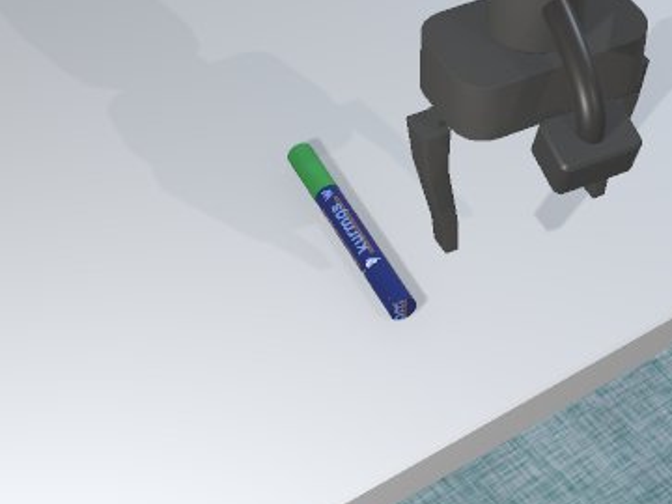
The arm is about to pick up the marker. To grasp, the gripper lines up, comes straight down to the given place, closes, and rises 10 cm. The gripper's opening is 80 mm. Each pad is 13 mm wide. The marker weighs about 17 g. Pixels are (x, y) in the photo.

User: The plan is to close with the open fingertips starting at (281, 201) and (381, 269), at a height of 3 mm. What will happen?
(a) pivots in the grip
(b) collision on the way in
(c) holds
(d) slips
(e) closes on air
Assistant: b
